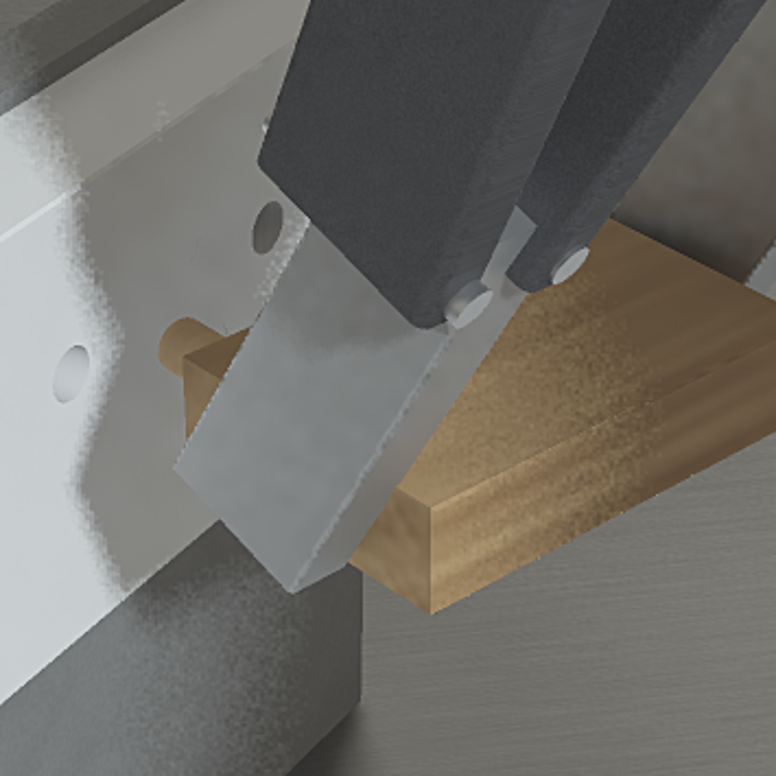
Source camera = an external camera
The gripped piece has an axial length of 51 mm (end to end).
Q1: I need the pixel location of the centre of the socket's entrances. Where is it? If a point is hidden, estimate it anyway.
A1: (173, 298)
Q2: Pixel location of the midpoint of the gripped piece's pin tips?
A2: (312, 283)
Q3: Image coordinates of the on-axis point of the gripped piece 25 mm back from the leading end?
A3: (460, 366)
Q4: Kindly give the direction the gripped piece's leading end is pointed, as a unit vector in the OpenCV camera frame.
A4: [-0.68, -0.42, 0.60]
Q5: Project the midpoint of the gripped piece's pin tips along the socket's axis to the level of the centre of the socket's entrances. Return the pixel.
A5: (202, 246)
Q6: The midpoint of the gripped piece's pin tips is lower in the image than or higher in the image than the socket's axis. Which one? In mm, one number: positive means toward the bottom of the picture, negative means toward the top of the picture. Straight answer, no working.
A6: -7
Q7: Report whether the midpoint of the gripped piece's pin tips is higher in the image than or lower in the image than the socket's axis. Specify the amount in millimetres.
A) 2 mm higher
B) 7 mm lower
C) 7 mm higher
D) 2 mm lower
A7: C
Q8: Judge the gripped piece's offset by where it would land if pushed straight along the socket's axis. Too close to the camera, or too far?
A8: Too far.
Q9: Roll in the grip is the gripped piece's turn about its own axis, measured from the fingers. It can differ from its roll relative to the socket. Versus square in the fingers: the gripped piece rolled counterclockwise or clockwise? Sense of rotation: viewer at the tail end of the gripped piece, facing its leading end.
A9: Counterclockwise
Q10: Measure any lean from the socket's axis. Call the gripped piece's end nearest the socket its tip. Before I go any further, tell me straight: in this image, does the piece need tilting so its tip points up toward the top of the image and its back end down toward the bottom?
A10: No
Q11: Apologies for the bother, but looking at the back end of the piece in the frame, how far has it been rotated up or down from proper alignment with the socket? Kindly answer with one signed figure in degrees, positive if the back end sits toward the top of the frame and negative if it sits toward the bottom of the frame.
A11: -8.0°
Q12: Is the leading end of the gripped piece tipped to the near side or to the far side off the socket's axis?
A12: Far side
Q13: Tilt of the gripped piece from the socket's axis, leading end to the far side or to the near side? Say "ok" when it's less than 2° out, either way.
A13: Far side
